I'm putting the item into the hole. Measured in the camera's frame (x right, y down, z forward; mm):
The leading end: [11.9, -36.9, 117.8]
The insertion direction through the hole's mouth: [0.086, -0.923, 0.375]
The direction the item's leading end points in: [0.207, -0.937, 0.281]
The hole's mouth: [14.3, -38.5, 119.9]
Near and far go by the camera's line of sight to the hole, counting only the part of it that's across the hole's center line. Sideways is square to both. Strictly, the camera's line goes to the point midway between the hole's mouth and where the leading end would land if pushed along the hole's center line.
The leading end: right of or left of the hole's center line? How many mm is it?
Left, 2.2 mm
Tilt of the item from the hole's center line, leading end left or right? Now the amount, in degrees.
Right, 7 degrees
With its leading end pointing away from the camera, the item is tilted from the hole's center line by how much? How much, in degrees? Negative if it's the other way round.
-5
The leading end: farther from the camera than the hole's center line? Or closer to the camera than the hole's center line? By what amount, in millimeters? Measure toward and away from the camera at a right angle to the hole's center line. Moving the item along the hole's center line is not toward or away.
Closer, 1.4 mm
